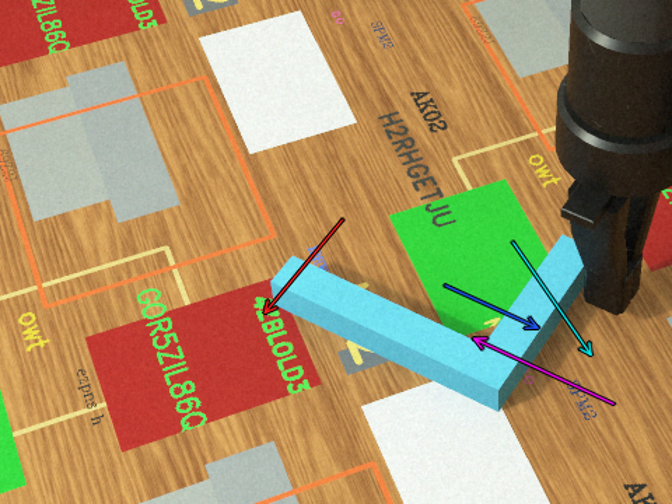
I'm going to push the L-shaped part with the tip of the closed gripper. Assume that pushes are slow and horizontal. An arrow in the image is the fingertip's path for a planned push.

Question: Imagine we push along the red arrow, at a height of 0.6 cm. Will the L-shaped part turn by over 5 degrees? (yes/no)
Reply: yes
